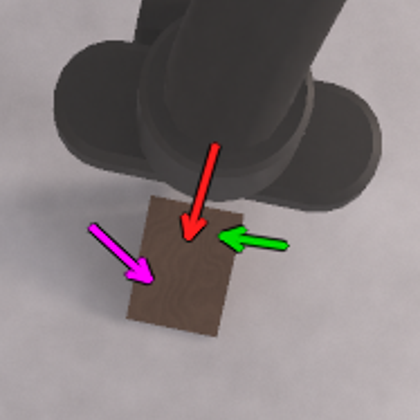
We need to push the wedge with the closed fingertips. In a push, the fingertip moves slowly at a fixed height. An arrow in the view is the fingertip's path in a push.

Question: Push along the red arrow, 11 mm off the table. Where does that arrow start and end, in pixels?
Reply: From [215, 146] to [188, 236]

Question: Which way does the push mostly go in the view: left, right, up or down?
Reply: down

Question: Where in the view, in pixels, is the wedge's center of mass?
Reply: [187, 253]

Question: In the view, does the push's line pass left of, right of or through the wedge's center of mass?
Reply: Through it

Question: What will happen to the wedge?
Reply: It slides along with almost no turn.
